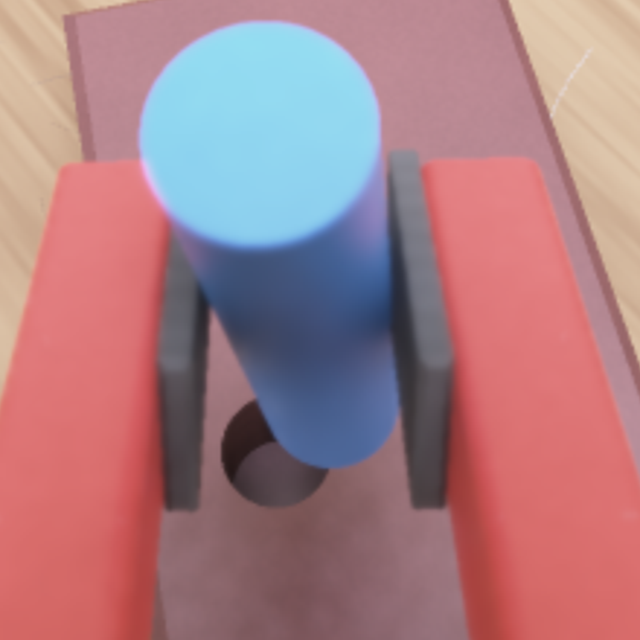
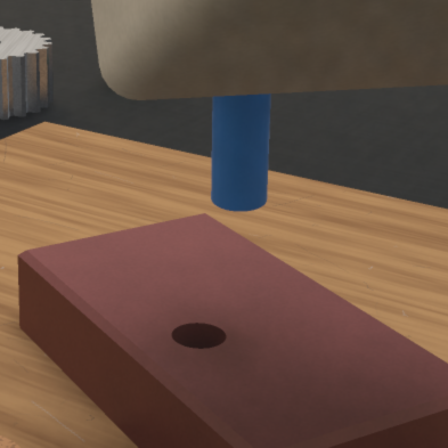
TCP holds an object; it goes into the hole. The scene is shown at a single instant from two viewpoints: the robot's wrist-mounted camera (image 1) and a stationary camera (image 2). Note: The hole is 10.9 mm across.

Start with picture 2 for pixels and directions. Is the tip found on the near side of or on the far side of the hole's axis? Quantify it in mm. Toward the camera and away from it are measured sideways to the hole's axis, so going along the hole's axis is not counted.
Near side, 2 mm
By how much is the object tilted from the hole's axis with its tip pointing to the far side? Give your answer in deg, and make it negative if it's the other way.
6
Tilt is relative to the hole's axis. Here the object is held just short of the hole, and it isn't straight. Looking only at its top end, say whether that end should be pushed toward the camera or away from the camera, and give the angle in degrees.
Away from the camera, 6°
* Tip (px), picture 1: (331, 398)
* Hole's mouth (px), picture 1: (276, 450)
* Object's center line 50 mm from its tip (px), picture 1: (268, 164)
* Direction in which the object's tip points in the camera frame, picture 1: [0.10, 0.48, 0.87]
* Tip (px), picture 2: (238, 198)
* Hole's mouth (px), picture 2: (198, 335)
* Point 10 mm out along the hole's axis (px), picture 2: (200, 290)
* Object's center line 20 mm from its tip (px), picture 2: (241, 100)
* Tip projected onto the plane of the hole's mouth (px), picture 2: (233, 342)
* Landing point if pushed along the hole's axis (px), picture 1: (334, 496)
